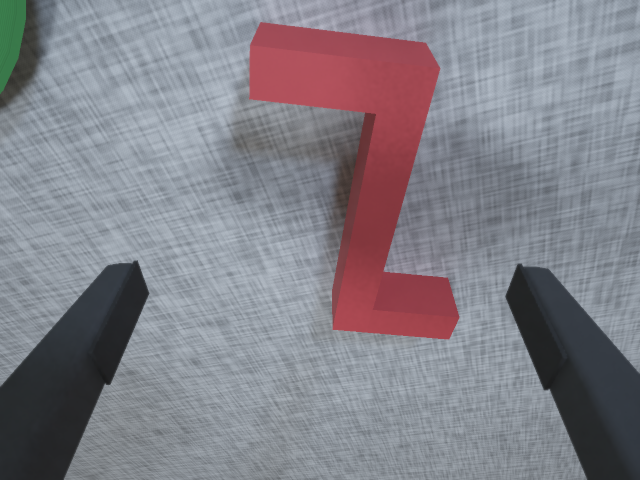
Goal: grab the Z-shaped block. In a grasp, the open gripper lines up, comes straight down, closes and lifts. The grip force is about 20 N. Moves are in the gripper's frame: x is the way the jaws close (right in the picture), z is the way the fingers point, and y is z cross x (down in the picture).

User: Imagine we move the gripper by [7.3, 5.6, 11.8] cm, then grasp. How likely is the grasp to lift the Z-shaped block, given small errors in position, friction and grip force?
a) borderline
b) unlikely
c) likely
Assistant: b

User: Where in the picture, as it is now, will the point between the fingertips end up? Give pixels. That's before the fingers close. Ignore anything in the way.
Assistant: [465, 197]
